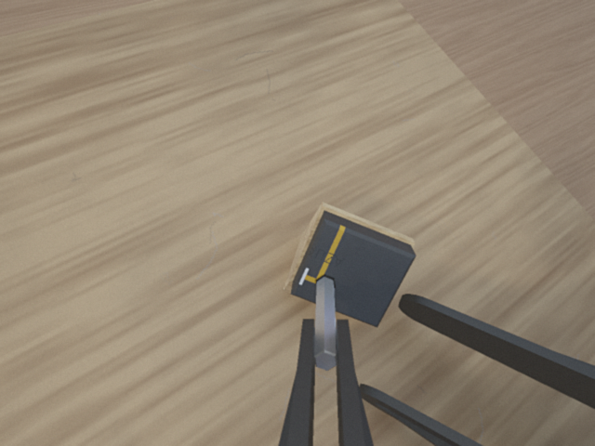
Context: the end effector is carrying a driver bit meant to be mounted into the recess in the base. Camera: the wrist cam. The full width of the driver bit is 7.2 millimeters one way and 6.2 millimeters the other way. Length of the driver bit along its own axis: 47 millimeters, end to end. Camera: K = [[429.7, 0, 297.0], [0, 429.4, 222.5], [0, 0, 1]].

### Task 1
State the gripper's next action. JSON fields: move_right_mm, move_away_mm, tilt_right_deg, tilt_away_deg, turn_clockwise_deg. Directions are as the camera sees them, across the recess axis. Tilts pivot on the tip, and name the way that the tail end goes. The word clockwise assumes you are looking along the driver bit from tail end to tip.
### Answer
{"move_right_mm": -0.1, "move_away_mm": -0.2, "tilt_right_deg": 0, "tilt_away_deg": 0, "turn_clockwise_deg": 0}
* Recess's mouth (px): [325, 284]
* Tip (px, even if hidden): [325, 284]
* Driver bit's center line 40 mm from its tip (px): [325, 345]
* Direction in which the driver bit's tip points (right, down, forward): [0.06, -0.32, 0.95]
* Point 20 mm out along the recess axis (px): [325, 310]
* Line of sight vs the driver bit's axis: 27 deg
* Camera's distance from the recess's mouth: 16.8 cm
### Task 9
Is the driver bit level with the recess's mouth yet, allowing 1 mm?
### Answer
Yes
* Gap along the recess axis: 0 mm
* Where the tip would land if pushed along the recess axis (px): [325, 284]
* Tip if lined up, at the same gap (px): [325, 284]
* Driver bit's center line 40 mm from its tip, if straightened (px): [325, 345]
